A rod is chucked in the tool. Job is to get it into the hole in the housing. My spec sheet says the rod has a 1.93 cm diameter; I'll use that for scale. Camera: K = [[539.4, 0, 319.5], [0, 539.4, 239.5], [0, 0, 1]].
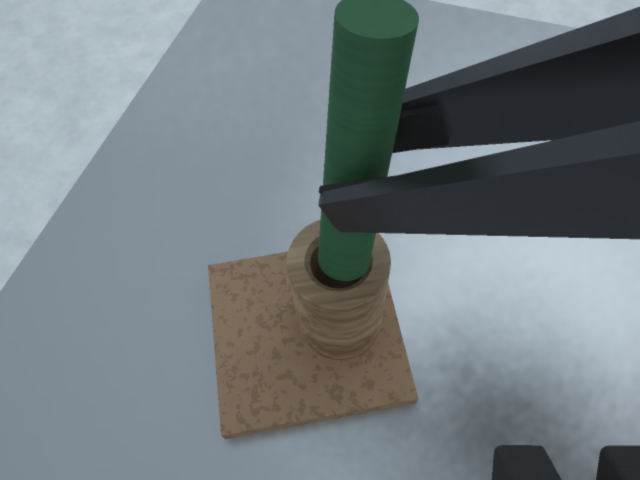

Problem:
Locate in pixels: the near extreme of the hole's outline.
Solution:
(338, 286)
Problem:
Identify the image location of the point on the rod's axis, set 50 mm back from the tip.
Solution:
(357, 160)
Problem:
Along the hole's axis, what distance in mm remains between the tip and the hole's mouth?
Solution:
1.7 mm
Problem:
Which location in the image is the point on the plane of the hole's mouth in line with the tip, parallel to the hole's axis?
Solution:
(344, 261)
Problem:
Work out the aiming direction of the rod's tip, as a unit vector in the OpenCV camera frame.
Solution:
[-0.04, 0.61, 0.79]
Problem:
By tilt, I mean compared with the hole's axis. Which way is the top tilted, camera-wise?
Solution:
Away from the camera.
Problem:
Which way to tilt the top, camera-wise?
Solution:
Toward the camera.
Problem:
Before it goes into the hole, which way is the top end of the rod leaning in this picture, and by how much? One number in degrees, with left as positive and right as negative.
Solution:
-5°
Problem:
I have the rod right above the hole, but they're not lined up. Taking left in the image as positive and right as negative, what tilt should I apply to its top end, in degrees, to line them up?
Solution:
5°
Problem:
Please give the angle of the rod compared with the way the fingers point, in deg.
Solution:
65 deg
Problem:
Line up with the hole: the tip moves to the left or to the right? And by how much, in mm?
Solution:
Left, 2.1 mm
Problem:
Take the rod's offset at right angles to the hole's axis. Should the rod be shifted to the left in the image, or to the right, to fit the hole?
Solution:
It should be shifted to the left.
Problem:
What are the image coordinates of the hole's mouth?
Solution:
(338, 260)
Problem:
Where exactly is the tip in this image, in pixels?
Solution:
(344, 258)
